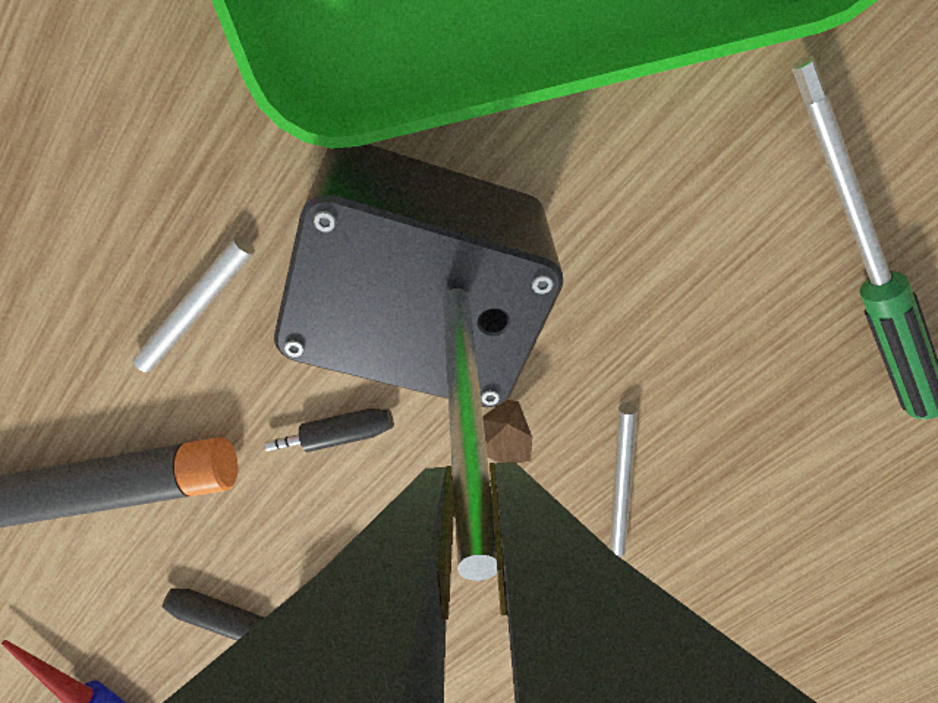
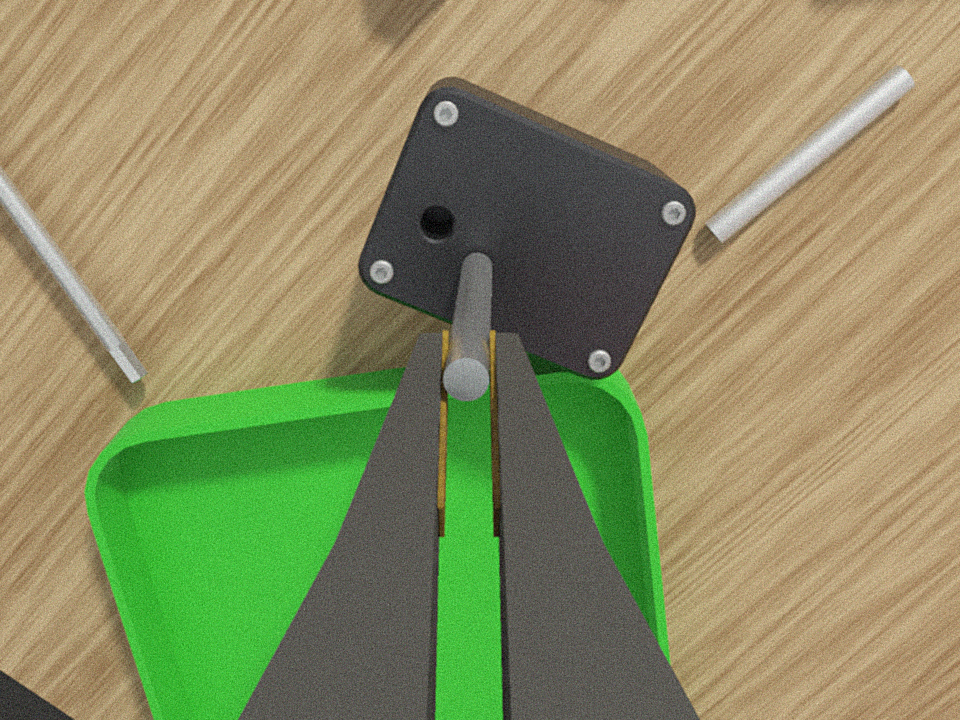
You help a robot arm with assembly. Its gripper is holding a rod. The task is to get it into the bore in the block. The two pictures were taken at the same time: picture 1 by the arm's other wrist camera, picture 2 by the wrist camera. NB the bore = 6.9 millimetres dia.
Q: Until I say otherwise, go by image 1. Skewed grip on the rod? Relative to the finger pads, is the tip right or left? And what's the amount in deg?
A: left, 1.6°

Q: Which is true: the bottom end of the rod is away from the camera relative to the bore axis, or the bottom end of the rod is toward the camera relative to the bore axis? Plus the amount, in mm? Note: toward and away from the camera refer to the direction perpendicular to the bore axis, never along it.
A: toward, 8.4 mm

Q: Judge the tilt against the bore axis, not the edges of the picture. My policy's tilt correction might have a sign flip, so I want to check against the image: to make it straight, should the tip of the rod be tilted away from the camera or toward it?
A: The tip should be tilted away from the camera.

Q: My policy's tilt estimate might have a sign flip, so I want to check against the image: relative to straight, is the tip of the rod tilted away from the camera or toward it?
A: The tip is tilted toward the camera.

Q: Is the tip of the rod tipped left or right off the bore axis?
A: left

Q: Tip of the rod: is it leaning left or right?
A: Left.
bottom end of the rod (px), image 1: (456, 299)
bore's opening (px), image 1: (493, 322)
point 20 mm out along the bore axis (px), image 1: (499, 372)
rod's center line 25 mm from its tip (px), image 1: (461, 367)
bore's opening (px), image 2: (436, 224)
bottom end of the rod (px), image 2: (477, 267)
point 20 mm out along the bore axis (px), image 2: (433, 245)
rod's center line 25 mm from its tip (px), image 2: (474, 296)
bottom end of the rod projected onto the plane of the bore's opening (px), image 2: (477, 264)
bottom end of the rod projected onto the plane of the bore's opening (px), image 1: (455, 294)

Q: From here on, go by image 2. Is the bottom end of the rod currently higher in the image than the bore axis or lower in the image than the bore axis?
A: lower

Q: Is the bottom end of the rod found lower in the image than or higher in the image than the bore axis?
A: lower
